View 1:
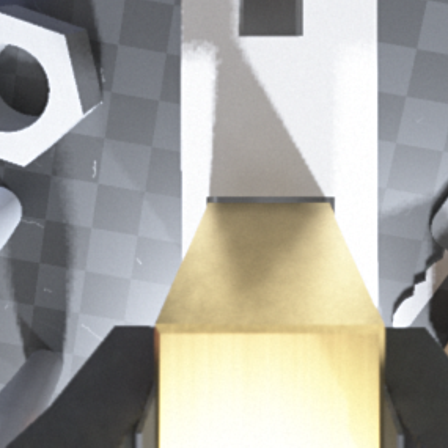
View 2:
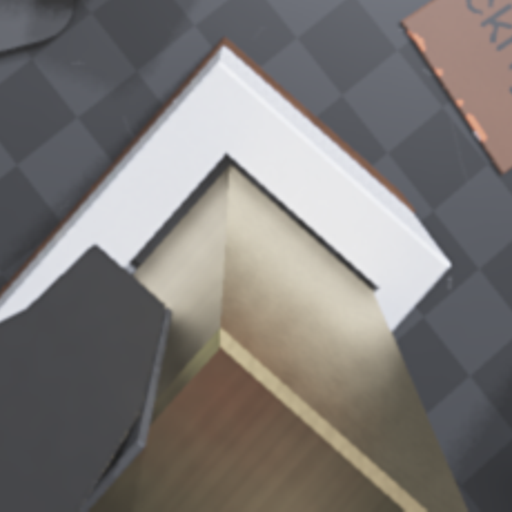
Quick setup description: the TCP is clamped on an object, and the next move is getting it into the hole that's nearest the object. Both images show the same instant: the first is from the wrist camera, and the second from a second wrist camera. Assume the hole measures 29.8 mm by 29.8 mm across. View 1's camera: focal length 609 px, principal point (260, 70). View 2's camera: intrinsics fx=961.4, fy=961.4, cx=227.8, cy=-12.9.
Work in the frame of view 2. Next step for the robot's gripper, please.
It's lined up and straight, so guide it straight in.
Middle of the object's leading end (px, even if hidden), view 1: (268, 262)
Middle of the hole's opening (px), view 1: (270, 261)
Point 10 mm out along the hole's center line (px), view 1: (271, 276)
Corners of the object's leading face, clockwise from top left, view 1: (211, 205), (325, 205), (325, 318), (211, 318)
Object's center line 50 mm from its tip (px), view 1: (269, 371)
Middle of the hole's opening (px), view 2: (235, 296)
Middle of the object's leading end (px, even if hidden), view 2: (238, 298)
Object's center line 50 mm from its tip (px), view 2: (237, 474)
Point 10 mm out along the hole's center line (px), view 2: (234, 320)
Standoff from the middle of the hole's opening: 0.2 mm
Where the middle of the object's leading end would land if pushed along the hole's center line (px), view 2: (238, 298)
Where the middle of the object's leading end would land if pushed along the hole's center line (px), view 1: (268, 261)
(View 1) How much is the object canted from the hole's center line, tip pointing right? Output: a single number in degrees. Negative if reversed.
0
